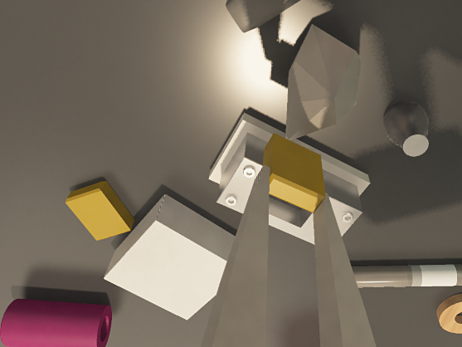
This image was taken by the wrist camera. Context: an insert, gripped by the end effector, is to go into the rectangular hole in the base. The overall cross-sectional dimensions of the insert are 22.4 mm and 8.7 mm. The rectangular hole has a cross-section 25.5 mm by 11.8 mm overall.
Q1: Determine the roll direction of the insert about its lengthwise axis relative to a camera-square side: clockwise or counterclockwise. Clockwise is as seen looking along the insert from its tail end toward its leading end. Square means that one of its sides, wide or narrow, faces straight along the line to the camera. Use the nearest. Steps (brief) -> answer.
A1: Across its leading end, its midline runs from (271, 140) to (312, 159)
Square to the camera, that would run from (268, 151) to (316, 149)
So it's rolled about 30° clockwise
Answer: clockwise
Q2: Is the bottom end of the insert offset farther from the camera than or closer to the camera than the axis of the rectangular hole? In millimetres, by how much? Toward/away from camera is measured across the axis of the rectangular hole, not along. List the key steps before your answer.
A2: Leading end at (292, 150), rectangular hole at (284, 210)
Gap along the axis ≈ 7.7 mm
Pushed straight in, it lands at (292, 141)
Its miss has a component of 68.6 px closer to the camera
Scale that way ≈ 1.79 px/mm
Offset = 68.6 / 1.79 = 38.3 mm
Answer: closer, 38.3 mm
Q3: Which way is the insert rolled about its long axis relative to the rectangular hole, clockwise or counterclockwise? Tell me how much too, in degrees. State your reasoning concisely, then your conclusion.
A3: Across its leading end, its midline runs from (271, 140) to (312, 159)
Matched to the rectangular hole, that would run from (271, 140) to (312, 160)
So it's rolled about 1° counterclockwise
Answer: counterclockwise, 1°
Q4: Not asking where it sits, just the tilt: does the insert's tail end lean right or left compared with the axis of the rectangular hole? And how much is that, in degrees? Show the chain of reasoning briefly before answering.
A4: Leading end at (292, 150)
30 mm back along its center line: (293, 193)
If it were straight, that would be at (293, 193)
The difference has a component of 0.0 px left
At about 2.71 px/mm, that's 0.0 / 2.71 = 0.0 mm
Its tail end leans asin(0.0 / 30) = 0° that way
Answer: 0°
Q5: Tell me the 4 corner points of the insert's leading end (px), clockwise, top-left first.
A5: (275, 134), (316, 154), (309, 165), (267, 146)
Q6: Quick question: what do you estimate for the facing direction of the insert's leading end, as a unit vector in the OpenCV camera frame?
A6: [0.00, -0.58, 0.81]
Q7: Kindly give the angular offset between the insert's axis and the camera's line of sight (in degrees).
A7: 32°
